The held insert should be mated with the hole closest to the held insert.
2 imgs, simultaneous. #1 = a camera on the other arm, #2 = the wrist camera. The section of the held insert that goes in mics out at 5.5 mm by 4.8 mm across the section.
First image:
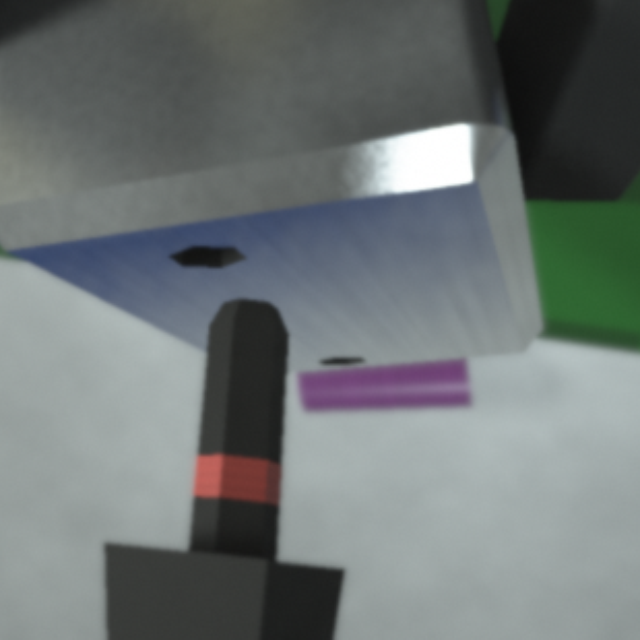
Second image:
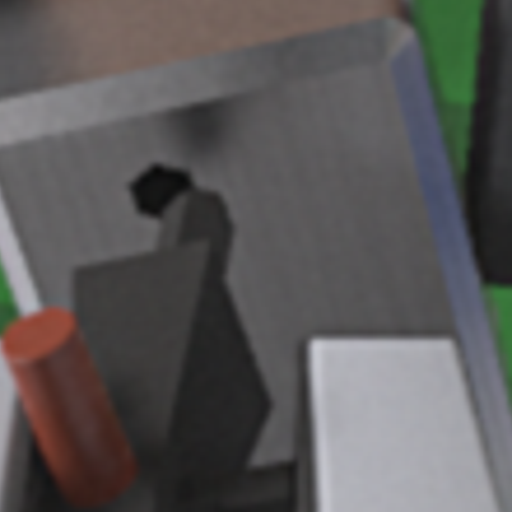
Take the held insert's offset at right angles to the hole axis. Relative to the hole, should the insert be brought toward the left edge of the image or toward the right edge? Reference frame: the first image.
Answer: It should be brought toward the left edge.

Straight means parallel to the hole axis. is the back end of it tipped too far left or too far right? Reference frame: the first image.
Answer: left

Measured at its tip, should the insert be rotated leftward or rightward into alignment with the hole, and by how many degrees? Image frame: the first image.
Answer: Leftward, 7°

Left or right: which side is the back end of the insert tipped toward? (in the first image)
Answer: Left

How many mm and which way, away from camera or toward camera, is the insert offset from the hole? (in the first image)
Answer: 1.9 mm toward the camera.

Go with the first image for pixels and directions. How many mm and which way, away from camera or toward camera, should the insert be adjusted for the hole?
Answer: 1.9 mm away from the camera.

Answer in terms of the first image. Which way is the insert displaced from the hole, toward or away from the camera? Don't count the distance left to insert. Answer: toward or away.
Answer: toward
